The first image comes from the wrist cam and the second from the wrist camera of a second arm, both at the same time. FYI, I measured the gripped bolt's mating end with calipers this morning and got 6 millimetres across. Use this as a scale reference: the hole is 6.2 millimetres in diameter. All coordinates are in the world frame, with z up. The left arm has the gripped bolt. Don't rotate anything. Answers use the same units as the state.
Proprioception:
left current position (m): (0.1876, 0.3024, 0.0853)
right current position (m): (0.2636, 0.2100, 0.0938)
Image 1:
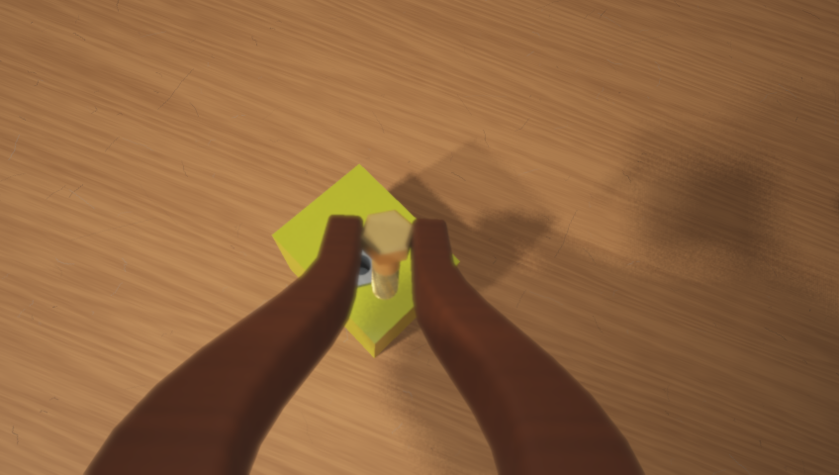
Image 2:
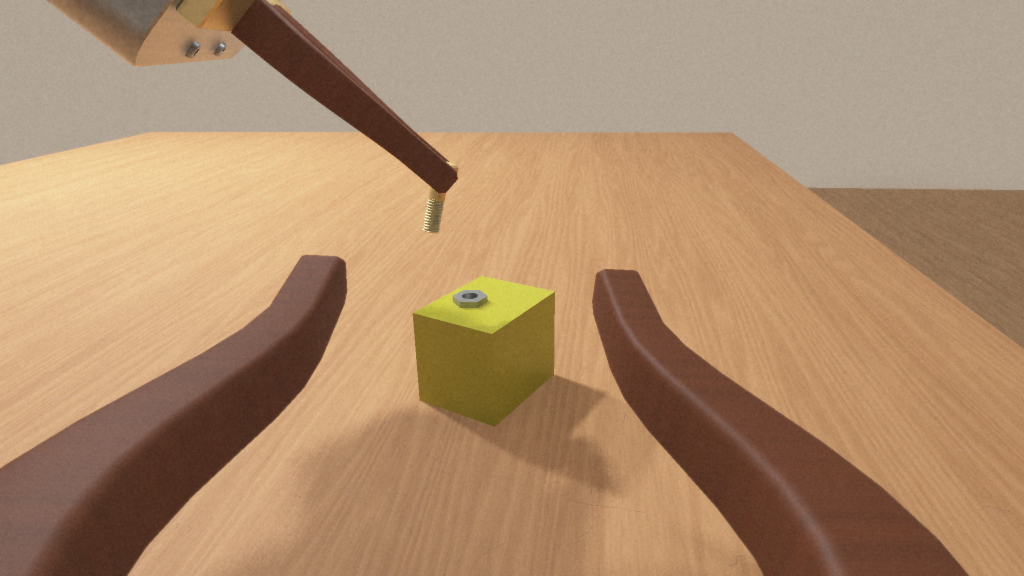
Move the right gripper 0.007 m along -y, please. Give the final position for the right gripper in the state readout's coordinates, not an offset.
(0.2636, 0.2030, 0.0938)

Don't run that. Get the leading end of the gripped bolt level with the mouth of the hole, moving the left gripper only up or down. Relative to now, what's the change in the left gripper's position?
(0.0000, 0.0000, -0.0286)
